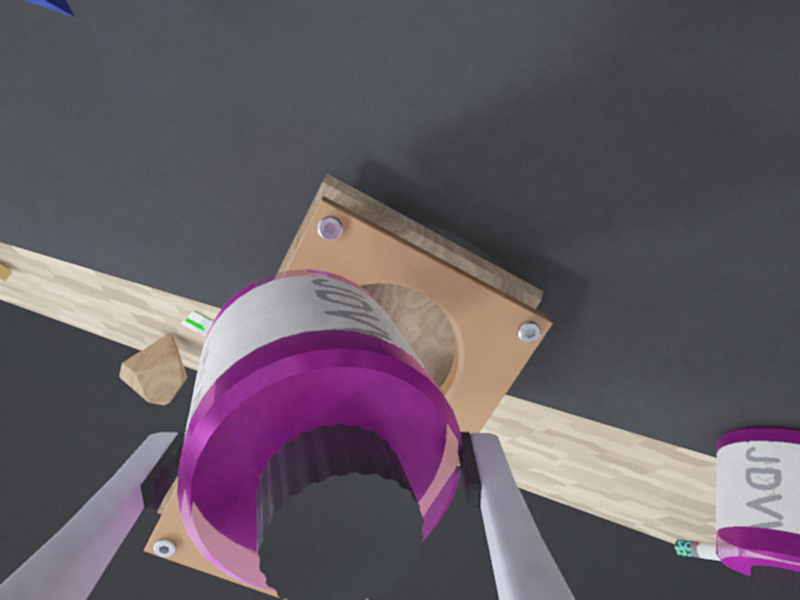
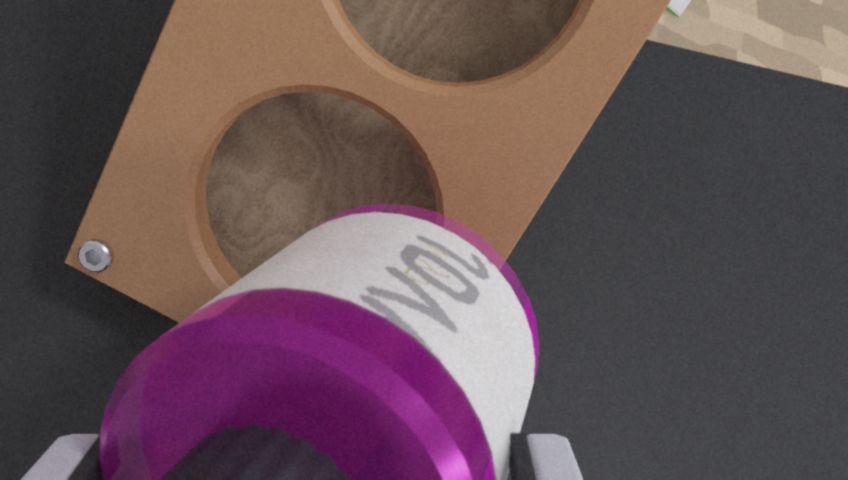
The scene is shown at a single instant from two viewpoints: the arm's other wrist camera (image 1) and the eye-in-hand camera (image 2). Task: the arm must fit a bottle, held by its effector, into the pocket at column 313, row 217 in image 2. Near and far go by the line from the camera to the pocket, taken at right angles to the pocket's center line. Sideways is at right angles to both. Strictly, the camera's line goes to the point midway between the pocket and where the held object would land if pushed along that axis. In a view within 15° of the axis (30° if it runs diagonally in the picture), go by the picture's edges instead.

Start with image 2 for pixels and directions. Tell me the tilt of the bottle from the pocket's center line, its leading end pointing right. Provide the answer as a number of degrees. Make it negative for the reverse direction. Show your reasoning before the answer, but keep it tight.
Leading end at x=403, y=333
30 mm back along its center line: x=336, y=427
If it were straight, that would be at x=380, y=433
The difference has a component of 41.4 px left
At about 7.75 px/mm, that's 41.4 / 7.75 = 5.3 mm
Its rear end leans asin(5.3 / 30) = 10° that way, so its leading end points right
Answer: 10
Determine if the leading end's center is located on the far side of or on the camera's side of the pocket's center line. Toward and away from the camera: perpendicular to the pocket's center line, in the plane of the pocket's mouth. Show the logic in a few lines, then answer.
Image 2: leading end at x=403, y=333, pocket at x=313, y=217
Image 1: leading end at x=302, y=357, pocket at x=380, y=361
Let g be the gap along the axis, d the offset away from image 2's camera, and s the offset to the right in image 2
s ≈ 22.9 mm
In image 2 it looks 6.7 mm out along the axis: 0.35 g + 0.91 d - 0.21 s = 6.7
In image 1 it looks -2.6 mm out along the axis: 0.43 g - 0.8 d - 0.43 s = -2.6
Solving: g = 23.5 mm, d = 3.6 mm
Answer: far side
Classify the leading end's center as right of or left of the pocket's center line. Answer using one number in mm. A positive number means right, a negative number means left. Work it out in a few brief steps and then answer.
Leading end at x=403, y=333, pocket at x=313, y=217
Gap along the axis ≈ 23.5 mm
Pushed straight in, it lands at x=414, y=281
Its miss has a component of 119.3 px right
Scale that way ≈ 5.21 px/mm
Offset = 119.3 / 5.21 = 22.9 mm
Answer: 22.9
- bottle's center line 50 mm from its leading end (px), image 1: x=332, y=492
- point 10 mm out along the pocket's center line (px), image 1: x=381, y=377
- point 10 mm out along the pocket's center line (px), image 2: x=301, y=233
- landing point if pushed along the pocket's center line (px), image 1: x=311, y=323
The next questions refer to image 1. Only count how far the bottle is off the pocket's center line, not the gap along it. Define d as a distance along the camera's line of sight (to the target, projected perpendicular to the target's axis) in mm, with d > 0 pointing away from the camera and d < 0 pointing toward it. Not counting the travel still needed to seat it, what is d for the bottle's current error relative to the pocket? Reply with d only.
-10.8
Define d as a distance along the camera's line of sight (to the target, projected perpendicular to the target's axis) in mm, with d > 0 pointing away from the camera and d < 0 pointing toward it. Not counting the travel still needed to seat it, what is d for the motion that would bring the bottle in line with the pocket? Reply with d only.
10.8
